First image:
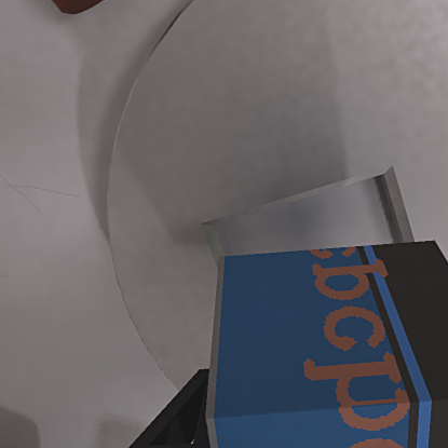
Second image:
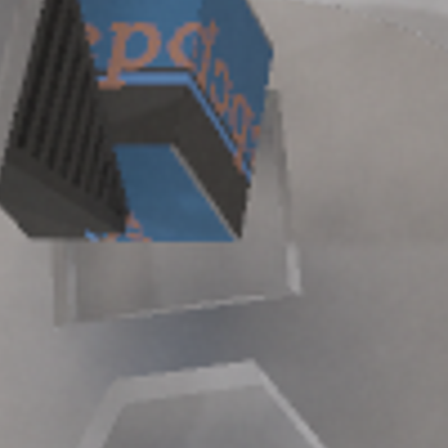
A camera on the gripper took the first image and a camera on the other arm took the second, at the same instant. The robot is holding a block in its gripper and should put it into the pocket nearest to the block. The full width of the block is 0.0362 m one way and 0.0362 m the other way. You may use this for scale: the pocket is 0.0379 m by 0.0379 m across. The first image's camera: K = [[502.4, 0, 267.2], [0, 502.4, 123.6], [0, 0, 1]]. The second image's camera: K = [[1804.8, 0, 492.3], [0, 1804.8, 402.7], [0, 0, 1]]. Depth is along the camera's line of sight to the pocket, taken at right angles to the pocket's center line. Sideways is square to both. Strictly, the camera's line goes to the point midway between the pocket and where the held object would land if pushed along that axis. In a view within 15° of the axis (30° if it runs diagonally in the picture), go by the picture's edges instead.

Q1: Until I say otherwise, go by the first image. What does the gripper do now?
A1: Swing the block's tail end 9.6 deg to the near side, pivoting on its leading end. Twist it 14.5 deg counterclockwise, as seen from its tail end. Move the block 0.8 mm right and 0.8 mm to the far side. Then push it straight in.
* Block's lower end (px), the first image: [329, 332]
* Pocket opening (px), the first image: [324, 282]
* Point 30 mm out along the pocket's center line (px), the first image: [342, 380]
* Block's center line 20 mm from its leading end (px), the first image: [350, 436]
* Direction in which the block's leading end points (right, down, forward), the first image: [-0.04, -0.36, 0.93]
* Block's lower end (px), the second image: [153, 143]
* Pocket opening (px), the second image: [170, 205]
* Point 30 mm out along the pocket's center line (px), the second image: [134, 108]
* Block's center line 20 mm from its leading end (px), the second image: [107, 77]
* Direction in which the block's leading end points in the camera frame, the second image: [0.19, 0.38, 0.90]
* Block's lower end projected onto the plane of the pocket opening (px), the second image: [174, 201]
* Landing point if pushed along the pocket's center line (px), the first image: [320, 279]
